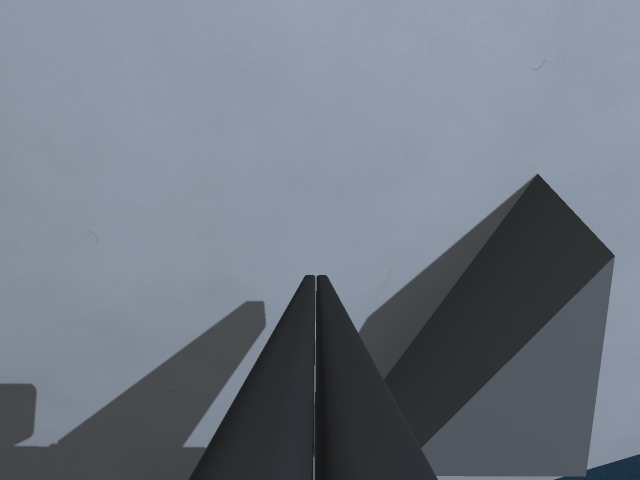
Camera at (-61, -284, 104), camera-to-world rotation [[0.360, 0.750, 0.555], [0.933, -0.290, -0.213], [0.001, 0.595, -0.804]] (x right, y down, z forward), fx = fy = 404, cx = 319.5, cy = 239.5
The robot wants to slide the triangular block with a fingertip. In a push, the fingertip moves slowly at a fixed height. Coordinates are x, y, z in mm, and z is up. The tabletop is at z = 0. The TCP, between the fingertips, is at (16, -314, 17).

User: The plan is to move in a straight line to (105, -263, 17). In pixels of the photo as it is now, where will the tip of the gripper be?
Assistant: (521, 412)

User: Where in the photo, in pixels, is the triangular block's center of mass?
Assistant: (496, 374)

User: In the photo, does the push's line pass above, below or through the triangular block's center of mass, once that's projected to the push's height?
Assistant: Below it

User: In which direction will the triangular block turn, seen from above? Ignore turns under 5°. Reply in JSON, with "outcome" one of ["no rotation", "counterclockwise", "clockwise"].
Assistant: {"outcome": "counterclockwise"}

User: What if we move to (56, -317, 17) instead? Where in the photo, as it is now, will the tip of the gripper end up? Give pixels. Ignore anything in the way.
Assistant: (350, 369)

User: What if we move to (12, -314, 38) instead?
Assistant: (309, 339)
